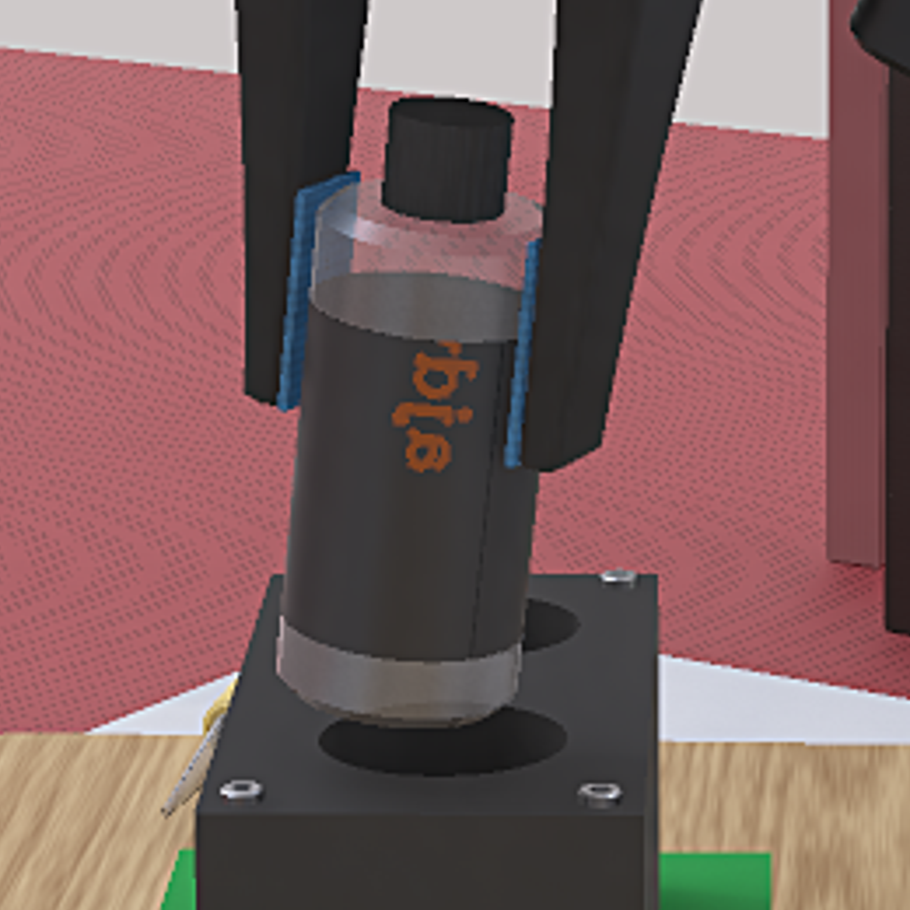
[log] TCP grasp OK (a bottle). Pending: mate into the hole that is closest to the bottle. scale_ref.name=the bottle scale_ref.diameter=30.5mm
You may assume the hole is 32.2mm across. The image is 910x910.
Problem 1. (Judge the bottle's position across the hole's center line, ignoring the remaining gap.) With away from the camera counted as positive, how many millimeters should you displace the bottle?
12.0 mm
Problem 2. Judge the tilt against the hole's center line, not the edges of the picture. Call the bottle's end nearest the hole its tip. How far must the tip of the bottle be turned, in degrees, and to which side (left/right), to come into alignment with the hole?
6 degrees, right
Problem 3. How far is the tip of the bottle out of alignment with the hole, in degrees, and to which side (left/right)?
6 degrees, left
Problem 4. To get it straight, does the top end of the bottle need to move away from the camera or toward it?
Away
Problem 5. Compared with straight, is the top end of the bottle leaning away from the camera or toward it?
Toward
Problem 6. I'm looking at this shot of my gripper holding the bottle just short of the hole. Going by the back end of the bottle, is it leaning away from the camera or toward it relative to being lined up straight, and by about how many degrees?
Toward the camera, 3°
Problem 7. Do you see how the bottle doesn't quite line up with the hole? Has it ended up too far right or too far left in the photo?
It's ended up too far left.
